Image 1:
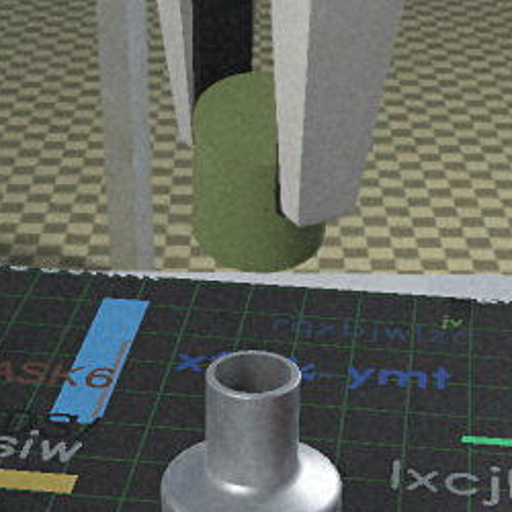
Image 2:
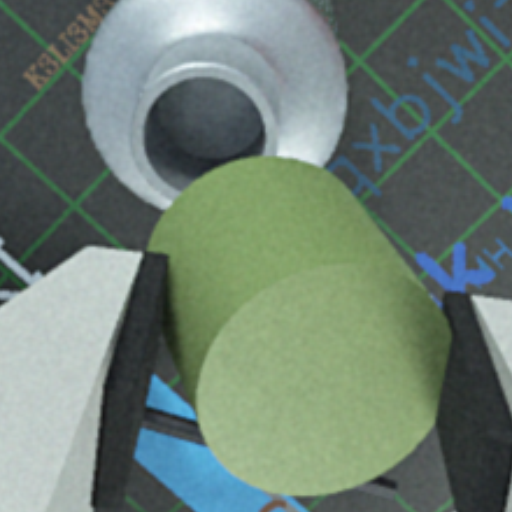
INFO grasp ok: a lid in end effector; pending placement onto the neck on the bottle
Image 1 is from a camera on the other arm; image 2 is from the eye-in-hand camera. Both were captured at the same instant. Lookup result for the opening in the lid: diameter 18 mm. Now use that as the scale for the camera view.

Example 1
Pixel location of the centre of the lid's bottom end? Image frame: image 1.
[258, 226]

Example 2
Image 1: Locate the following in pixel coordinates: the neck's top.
[253, 373]

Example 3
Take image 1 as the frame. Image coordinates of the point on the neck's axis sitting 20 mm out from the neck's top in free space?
[254, 271]

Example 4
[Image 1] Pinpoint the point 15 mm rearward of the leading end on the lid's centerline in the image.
[263, 154]

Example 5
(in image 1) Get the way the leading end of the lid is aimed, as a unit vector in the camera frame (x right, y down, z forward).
[-0.06, 0.58, 0.81]

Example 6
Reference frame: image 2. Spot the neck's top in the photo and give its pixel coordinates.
[204, 137]

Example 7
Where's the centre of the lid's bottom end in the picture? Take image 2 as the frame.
[257, 261]

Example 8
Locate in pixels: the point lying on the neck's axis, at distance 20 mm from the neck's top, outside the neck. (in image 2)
[193, 183]

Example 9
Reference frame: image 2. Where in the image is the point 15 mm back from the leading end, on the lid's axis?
[303, 341]

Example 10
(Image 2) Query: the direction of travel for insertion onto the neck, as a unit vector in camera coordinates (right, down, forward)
[0.02, -0.27, 0.96]

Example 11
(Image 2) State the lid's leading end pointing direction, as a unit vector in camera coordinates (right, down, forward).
[-0.26, -0.41, 0.87]

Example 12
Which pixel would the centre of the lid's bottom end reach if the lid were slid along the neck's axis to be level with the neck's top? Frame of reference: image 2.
[263, 174]

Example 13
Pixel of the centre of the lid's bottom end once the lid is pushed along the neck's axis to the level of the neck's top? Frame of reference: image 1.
[256, 395]

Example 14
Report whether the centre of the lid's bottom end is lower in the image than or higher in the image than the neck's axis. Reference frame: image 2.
lower

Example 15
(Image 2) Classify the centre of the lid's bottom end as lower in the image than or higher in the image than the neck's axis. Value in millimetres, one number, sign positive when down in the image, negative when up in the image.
4.3

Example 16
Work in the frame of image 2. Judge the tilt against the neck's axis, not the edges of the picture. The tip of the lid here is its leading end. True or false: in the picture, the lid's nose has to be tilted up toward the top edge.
False

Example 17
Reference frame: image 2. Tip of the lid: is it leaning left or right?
Left.

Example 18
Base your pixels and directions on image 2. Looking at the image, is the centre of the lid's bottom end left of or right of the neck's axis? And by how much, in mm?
6.7 mm right

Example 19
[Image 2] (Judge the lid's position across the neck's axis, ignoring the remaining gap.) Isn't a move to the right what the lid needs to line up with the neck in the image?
No
